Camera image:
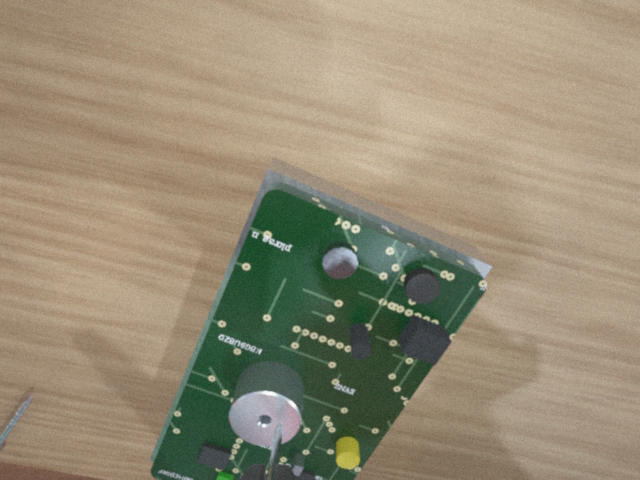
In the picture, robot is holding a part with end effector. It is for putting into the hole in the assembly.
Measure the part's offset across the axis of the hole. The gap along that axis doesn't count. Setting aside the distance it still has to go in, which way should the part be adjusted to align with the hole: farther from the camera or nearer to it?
Farther

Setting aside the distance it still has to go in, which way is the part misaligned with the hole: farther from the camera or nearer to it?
Nearer

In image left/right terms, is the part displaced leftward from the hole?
No

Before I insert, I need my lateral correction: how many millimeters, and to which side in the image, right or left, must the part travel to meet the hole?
3.6 mm, left

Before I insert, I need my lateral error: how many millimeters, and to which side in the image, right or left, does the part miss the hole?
3.6 mm, right
